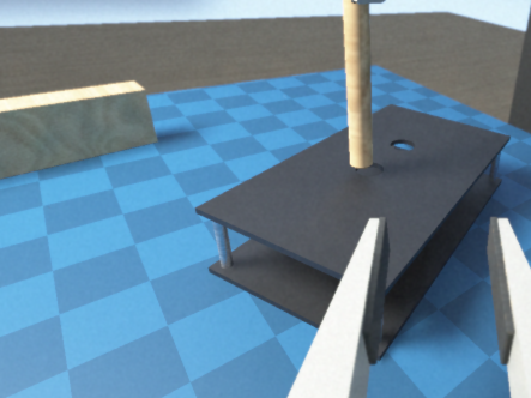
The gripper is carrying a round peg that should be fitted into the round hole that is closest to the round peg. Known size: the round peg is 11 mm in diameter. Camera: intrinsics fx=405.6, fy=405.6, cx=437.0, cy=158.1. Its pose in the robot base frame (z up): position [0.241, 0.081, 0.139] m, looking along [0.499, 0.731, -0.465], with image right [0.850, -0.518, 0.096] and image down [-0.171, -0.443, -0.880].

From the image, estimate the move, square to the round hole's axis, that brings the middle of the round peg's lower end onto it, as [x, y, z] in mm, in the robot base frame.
[4.9, 1.4, 0.0]
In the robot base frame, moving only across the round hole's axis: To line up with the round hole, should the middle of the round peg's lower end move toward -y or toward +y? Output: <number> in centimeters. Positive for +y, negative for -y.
0.14
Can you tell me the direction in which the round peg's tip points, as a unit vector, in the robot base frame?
[0.02, -0.06, -1.00]
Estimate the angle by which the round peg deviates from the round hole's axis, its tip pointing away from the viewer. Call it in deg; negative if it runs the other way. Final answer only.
-3
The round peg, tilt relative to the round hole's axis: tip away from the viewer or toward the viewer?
toward
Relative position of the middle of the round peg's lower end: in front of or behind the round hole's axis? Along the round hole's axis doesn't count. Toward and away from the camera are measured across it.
in front
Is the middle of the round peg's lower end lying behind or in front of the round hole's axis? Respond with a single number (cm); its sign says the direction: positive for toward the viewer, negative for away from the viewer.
0.32
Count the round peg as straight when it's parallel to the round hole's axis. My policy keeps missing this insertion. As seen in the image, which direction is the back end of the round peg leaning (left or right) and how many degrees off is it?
Left, 2 degrees
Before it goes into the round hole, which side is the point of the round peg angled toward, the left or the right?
It's angled toward the right.
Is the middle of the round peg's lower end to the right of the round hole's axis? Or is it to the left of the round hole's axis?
left
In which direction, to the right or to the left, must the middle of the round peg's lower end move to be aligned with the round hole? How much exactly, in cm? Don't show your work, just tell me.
0.39 cm right
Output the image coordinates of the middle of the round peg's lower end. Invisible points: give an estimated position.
(361, 165)
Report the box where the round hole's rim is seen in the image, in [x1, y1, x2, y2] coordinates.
[355, 162, 383, 176]
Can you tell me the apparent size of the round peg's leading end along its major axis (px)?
15
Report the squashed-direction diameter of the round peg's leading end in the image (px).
7
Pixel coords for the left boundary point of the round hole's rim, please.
(355, 168)
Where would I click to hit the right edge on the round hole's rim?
(383, 169)
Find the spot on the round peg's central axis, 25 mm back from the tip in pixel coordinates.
(360, 118)
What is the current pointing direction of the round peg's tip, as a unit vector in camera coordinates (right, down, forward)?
[-0.05, 0.90, 0.43]
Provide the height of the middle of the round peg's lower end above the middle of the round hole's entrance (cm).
0.37
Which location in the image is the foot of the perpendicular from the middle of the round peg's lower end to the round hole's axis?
(369, 162)
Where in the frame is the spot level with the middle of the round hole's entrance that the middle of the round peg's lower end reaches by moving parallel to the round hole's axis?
(361, 172)
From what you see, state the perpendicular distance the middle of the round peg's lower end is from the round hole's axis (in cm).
0.51
